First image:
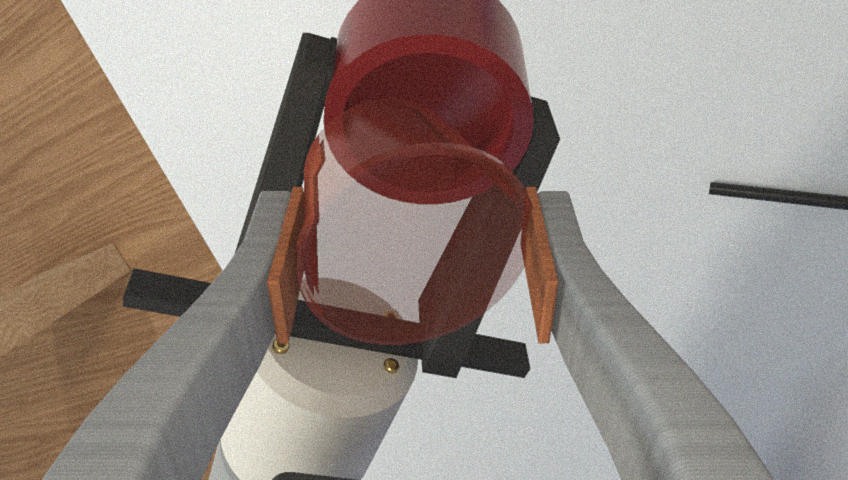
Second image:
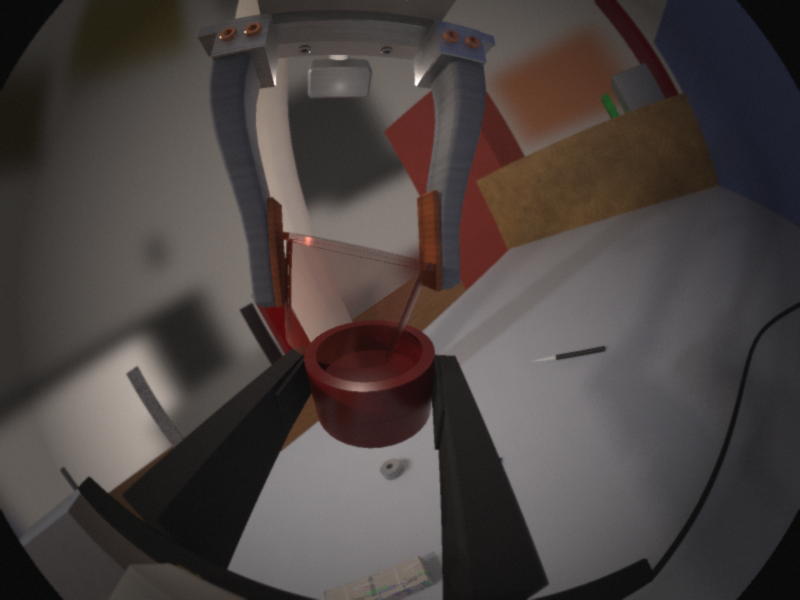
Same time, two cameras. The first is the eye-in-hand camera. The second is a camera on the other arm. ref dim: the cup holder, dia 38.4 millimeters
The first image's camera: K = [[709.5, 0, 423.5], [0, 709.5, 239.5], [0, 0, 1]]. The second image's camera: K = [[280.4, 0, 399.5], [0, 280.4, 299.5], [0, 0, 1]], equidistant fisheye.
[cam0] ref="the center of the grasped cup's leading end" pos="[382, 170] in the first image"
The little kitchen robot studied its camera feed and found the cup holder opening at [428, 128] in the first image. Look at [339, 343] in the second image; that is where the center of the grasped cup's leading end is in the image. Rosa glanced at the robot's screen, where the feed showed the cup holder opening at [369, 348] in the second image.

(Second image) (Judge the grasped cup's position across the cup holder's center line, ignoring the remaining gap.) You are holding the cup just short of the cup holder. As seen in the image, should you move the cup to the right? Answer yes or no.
Yes

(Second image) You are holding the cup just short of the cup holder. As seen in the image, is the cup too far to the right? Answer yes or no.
No

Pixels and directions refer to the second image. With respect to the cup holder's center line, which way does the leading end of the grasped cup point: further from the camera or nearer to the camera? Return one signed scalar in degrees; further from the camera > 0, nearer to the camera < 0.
-9

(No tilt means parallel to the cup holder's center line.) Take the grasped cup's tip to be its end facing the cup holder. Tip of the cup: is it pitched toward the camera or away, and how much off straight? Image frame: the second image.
Toward, 9°

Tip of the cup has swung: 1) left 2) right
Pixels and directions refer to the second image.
1

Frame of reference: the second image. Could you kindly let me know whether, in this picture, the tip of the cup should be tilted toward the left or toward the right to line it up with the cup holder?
The tip should be tilted toward the right.

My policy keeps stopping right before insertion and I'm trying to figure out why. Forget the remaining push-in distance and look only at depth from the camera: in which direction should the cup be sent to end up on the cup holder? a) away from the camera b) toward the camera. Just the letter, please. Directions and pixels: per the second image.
a

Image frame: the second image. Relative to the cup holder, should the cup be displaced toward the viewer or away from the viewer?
Away from the viewer

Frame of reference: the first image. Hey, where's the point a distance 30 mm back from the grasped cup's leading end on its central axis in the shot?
[418, 251]

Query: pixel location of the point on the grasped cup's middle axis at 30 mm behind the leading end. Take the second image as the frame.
[358, 250]

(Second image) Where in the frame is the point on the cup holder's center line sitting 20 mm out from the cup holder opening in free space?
[365, 296]

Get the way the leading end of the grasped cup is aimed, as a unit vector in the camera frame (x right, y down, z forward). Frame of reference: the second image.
[-0.23, 0.96, 0.17]

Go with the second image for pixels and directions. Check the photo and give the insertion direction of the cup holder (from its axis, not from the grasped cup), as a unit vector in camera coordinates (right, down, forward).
[0.01, 0.93, 0.37]

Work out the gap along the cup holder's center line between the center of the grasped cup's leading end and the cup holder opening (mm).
7.4 mm

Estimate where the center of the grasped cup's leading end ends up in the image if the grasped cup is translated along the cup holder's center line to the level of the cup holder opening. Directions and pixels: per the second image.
[342, 361]

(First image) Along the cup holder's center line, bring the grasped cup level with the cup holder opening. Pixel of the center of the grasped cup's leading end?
[383, 149]
